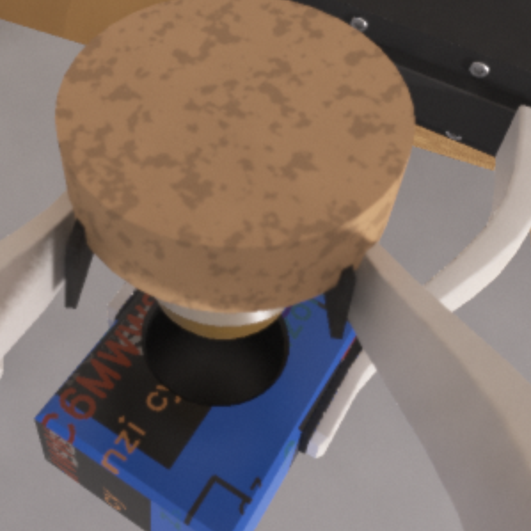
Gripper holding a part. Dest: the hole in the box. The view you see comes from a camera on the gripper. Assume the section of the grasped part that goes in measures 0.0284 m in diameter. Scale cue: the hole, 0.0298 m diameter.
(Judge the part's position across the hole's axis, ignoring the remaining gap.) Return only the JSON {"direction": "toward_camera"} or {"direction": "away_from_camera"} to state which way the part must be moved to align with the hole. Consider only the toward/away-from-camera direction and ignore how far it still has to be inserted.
{"direction": "toward_camera"}
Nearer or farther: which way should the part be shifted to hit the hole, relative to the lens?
Nearer
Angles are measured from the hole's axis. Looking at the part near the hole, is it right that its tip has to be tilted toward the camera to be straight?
Yes
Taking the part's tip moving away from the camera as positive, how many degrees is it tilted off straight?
2.4°
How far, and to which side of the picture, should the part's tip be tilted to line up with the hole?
1.5° to the left
